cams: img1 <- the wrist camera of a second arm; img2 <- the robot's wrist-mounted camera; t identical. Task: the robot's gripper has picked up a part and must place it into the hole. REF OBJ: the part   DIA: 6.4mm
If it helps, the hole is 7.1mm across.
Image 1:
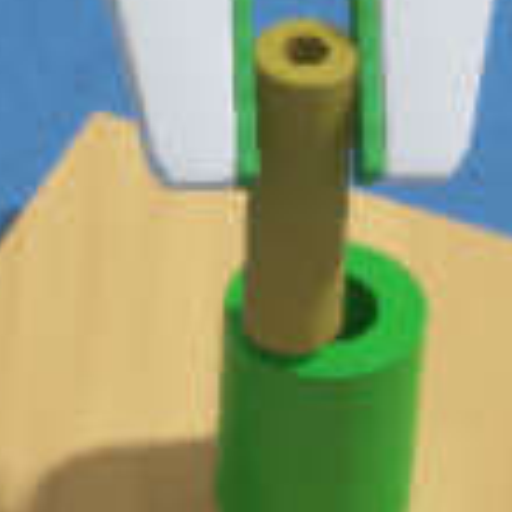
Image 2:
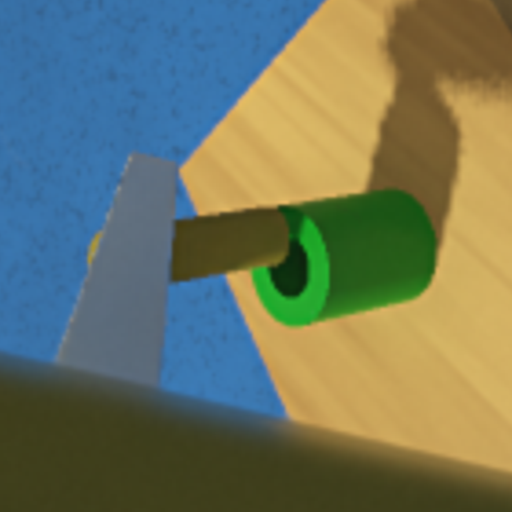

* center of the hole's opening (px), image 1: [325, 306]
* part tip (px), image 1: [291, 318]
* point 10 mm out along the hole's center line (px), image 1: [333, 190]
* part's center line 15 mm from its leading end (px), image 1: [300, 141]
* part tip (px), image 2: [270, 235]
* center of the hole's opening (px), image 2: [288, 265]
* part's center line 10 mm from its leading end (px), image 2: [200, 246]
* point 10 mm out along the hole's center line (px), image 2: [218, 279]
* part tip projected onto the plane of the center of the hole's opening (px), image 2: [279, 233]
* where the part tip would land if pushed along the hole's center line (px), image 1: [290, 334]
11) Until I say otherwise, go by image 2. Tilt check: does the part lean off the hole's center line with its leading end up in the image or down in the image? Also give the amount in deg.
0°
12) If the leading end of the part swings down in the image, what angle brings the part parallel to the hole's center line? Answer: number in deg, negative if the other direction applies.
0
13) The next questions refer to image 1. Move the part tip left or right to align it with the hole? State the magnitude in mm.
2.2 mm right
